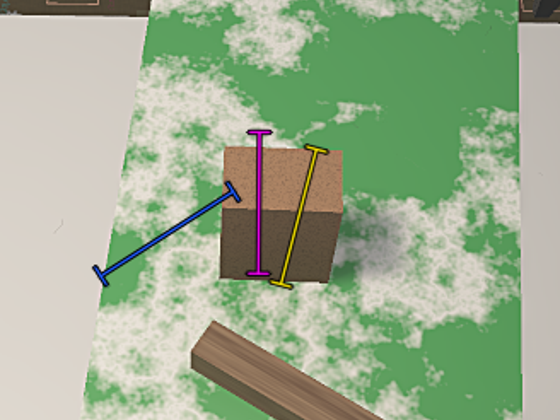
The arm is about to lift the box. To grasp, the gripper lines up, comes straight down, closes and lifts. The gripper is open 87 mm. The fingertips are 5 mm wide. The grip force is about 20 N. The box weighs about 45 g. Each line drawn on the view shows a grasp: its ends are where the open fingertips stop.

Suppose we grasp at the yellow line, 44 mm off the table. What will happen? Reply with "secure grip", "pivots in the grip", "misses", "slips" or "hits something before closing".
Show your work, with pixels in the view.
Open fingertips: (280, 284) and (316, 149)
Way in: clear.
The fingers overlap it by 33 mm from their tips.
Width at the pads: 39 mm
Once gripped, the pads press on it about 10° from head-on.
Weight: about 45 g
Center of mass: (278, 216), 11 mm horizontally from the middle of where it's gripped
The pads can hold that.
Answer: secure grip
